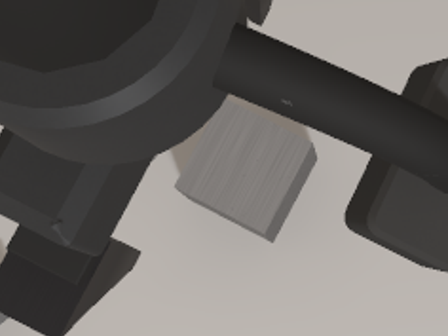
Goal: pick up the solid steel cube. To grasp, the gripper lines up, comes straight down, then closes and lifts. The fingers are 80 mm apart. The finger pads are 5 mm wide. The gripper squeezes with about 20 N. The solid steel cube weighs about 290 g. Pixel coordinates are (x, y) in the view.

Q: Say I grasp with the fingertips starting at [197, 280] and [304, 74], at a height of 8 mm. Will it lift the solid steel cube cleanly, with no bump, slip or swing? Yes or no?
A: Yes
